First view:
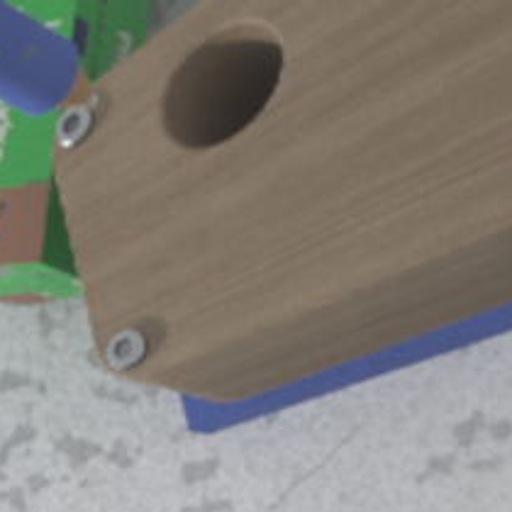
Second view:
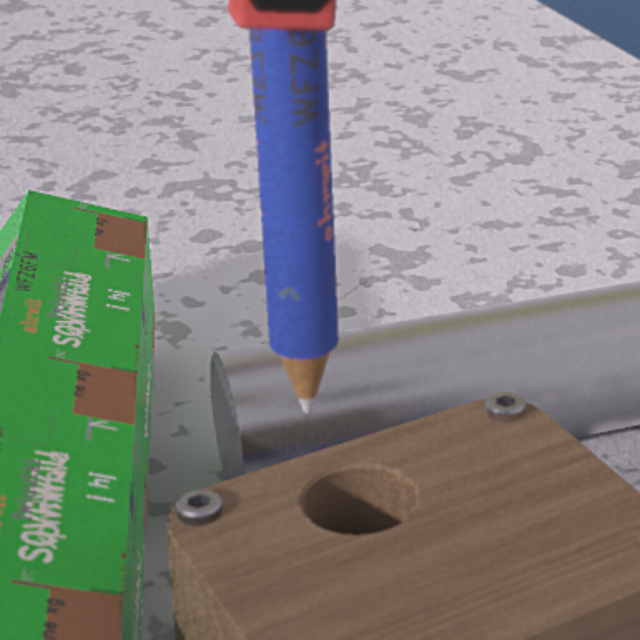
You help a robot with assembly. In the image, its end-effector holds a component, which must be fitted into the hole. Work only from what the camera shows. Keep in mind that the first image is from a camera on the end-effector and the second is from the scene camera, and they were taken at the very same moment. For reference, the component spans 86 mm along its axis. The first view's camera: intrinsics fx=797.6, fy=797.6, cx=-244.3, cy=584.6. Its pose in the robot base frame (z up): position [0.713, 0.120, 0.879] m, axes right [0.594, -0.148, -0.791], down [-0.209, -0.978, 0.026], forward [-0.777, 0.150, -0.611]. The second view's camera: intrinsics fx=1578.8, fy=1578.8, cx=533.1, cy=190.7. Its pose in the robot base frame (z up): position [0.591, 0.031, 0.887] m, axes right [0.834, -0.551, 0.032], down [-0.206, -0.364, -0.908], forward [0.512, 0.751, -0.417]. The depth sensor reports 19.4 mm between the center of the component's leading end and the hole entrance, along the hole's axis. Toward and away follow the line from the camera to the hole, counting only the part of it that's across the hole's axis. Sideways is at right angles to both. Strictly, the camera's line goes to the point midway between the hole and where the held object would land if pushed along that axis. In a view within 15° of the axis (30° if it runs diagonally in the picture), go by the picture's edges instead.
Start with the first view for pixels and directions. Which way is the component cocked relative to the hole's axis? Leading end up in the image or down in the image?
up
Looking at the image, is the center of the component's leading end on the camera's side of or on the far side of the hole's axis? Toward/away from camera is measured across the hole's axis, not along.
far side
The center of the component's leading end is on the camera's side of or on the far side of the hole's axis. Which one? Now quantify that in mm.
1.4 mm to the far side
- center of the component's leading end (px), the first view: [95, 101]
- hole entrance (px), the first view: [218, 85]
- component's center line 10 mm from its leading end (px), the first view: [53, 80]
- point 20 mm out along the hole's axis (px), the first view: [152, 31]
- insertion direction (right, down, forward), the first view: [0.79, -0.03, 0.61]
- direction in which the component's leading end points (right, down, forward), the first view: [0.81, -0.07, 0.59]
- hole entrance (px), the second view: [359, 497]
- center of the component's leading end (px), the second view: [307, 411]
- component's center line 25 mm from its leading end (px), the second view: [299, 248]
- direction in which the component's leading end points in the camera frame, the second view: [-0.02, 0.89, 0.46]
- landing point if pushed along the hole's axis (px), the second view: [311, 529]
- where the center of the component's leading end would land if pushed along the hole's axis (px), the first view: [161, 145]
